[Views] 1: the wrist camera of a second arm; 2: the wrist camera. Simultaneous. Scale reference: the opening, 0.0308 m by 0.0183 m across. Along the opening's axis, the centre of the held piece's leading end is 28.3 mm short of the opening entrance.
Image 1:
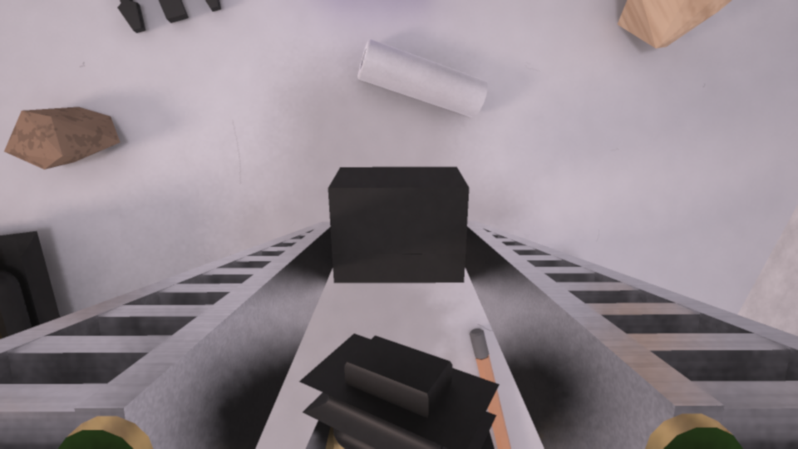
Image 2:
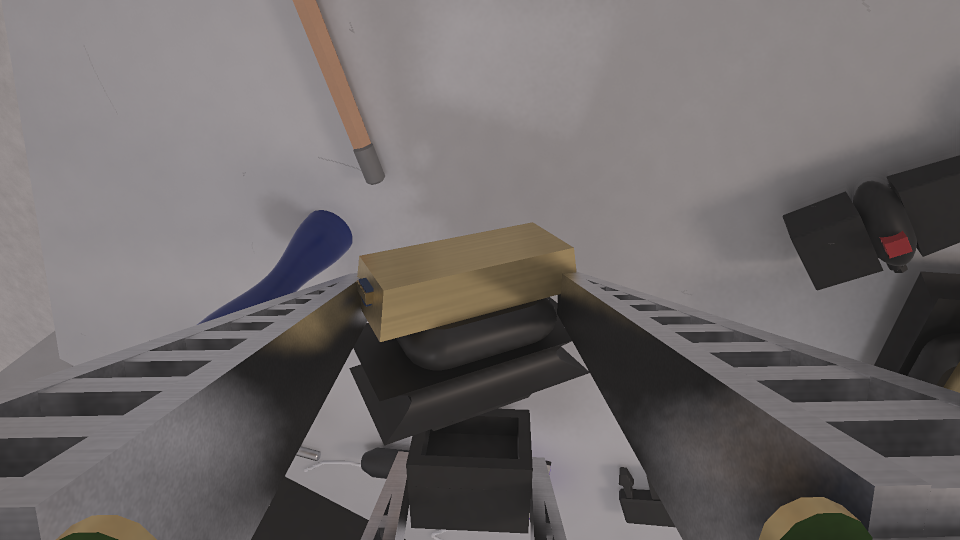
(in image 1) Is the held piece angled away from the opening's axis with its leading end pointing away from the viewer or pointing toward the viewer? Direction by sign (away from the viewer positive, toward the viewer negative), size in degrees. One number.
0
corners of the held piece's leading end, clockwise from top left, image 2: [410, 392], [499, 364], [528, 397], [433, 431]
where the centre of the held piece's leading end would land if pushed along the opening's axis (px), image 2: [469, 467]
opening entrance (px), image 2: [471, 435]
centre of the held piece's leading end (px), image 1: [398, 361]
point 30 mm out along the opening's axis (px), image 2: [471, 361]
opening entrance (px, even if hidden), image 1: [398, 263]
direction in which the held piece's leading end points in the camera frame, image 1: [0.00, -0.94, -0.34]
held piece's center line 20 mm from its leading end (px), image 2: [469, 335]
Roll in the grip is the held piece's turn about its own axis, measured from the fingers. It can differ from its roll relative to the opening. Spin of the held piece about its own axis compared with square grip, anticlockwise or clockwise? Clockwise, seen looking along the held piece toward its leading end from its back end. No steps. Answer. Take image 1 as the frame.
anticlockwise
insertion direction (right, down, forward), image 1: [0.00, -0.94, -0.34]
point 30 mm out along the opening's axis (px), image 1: [399, 341]
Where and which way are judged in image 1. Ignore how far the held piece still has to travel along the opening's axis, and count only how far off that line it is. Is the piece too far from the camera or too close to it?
Too close to the camera, by 13 mm.
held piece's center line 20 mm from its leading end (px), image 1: [398, 410]
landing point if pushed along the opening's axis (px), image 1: [398, 282]
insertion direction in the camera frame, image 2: [-0.01, 0.89, 0.45]
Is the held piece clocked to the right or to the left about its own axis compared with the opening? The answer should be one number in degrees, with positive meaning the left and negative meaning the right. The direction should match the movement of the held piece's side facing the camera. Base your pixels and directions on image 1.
30
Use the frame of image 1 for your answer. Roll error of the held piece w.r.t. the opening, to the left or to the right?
left
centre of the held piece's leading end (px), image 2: [469, 394]
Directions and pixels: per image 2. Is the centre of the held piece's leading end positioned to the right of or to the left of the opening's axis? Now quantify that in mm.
left, 1 mm
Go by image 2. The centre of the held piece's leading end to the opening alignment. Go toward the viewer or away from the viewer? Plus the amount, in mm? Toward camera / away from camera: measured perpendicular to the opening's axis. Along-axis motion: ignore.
away, 13 mm
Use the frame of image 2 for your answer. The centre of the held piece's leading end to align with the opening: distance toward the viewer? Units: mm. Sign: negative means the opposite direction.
-13
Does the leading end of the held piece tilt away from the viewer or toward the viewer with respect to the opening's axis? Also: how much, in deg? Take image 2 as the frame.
0°
